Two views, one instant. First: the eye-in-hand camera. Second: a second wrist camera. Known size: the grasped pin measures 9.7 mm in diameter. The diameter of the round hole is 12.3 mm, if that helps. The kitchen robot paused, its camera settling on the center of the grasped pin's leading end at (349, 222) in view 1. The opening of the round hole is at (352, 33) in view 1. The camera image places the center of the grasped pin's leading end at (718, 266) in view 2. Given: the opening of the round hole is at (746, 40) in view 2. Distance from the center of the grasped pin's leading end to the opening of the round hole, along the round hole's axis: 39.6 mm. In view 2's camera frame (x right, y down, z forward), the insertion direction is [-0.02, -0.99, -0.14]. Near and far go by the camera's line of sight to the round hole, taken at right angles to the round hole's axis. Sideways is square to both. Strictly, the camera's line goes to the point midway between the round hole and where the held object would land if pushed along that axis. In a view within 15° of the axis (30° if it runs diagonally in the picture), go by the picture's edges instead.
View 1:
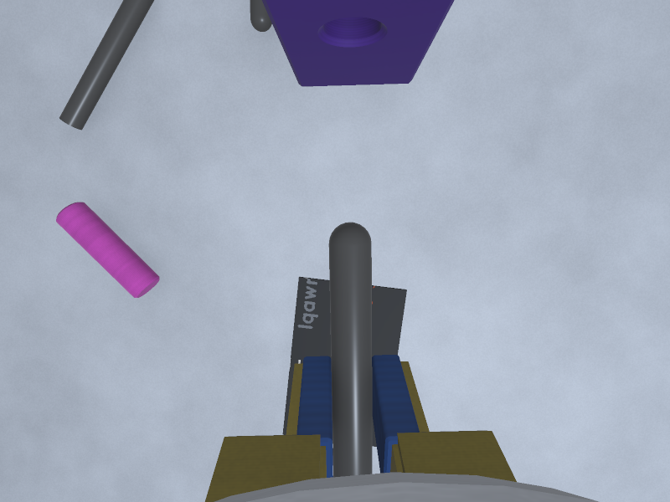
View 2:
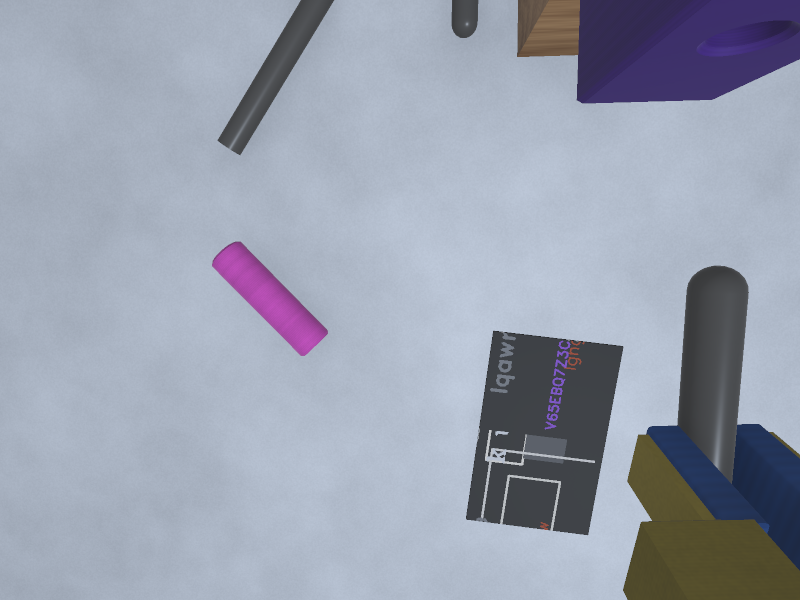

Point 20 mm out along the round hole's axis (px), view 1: (353, 132)
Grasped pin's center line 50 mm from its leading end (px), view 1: (352, 427)
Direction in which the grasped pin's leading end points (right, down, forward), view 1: [-0.02, -0.99, -0.14]
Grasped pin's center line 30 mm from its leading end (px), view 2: (706, 417)
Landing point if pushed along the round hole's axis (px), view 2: (736, 42)
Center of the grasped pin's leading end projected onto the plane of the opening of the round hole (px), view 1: (347, 35)

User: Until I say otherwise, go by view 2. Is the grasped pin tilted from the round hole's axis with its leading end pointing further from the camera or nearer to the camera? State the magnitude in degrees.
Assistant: 0.0 deg

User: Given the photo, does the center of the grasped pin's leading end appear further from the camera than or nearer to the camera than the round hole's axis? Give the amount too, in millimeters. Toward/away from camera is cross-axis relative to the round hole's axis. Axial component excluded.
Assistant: 0 mm

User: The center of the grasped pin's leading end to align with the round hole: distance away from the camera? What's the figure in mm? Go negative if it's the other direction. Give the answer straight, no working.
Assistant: 0

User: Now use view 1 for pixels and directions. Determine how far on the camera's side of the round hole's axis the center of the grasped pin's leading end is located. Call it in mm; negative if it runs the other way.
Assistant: -1

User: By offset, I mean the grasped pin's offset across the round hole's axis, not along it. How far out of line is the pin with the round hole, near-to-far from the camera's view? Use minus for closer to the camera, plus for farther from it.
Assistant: +1 mm
